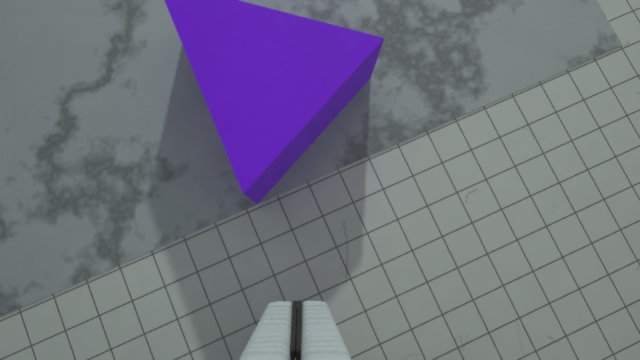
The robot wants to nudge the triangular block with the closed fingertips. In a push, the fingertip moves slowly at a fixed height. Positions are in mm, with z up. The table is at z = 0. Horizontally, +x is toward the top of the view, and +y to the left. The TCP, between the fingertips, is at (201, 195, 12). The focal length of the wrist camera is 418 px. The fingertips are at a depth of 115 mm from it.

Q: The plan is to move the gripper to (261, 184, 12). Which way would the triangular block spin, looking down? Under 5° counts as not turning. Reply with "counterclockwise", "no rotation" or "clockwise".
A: counterclockwise

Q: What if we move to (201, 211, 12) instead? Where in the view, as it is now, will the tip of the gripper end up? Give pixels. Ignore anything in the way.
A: (239, 306)

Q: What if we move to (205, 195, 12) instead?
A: (297, 291)
